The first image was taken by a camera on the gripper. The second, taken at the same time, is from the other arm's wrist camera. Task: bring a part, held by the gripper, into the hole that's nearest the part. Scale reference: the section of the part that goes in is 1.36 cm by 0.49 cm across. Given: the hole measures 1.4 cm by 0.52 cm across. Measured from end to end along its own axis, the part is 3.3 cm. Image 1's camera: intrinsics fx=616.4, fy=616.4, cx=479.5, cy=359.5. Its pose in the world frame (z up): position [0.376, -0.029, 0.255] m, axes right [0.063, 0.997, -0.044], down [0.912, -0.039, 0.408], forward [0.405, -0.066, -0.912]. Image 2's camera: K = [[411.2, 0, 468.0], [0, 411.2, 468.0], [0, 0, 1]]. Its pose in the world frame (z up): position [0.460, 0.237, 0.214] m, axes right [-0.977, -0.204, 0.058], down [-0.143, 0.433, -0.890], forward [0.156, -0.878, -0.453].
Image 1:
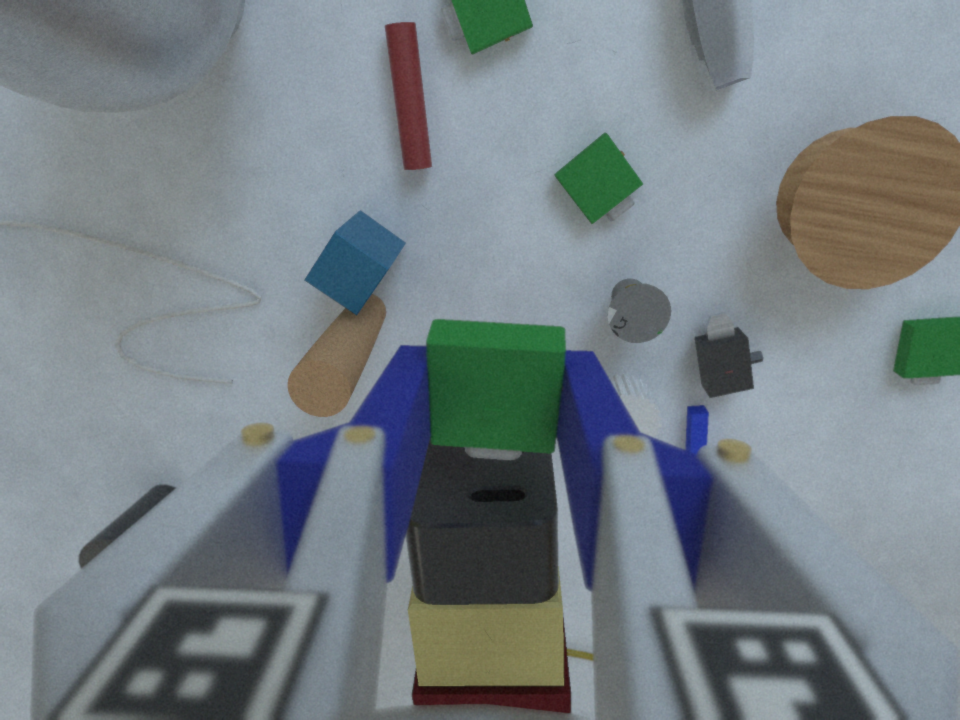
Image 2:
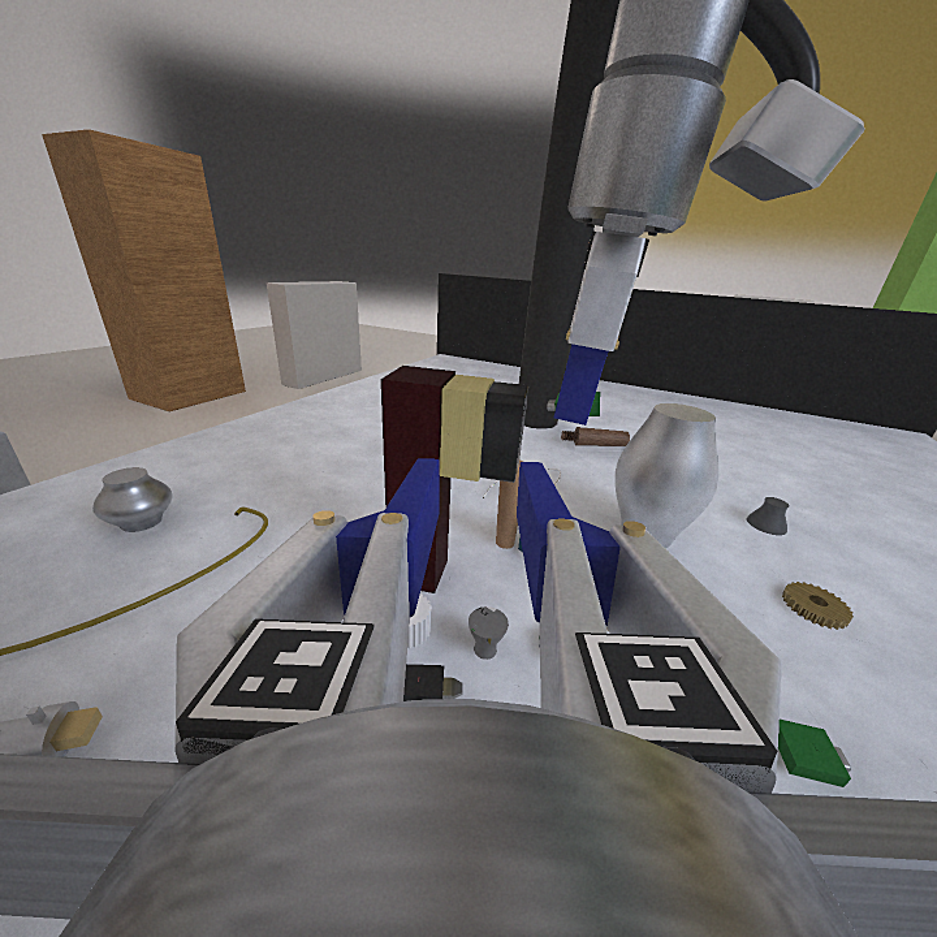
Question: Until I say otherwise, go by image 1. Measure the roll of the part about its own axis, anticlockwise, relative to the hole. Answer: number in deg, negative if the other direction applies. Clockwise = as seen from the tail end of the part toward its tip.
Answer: -3
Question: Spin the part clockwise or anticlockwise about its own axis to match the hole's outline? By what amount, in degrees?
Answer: 3° anticlockwise
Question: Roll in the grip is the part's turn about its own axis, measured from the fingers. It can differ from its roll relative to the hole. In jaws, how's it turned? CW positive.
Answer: +3°
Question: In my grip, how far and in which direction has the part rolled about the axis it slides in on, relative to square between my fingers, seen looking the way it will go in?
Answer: 3° clockwise
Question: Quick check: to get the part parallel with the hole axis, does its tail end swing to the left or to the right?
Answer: Left
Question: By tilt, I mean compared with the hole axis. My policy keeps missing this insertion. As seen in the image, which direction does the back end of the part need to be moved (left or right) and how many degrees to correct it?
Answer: Left, 4 degrees
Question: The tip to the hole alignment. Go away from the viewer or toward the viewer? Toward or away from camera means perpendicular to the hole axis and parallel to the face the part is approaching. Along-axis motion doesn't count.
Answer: Away
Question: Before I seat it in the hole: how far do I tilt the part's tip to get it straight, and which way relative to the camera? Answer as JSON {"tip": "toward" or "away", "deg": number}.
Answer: {"tip": "toward", "deg": 11}
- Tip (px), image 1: [493, 452]
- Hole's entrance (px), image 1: [497, 493]
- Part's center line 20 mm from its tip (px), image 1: [495, 385]
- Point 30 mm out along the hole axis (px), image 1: [491, 388]
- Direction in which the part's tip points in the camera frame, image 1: [-0.01, 0.82, 0.57]
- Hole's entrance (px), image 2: [524, 409]
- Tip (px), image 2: [548, 405]
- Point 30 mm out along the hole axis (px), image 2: [569, 414]
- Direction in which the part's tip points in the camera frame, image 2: [-0.95, -0.01, 0.31]
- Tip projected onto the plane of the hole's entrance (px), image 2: [525, 402]
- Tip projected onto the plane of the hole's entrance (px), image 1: [496, 505]
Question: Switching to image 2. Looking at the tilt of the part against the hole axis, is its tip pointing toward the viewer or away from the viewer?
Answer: Away
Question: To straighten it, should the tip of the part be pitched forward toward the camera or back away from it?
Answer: The tip should be pitched forward toward the camera.
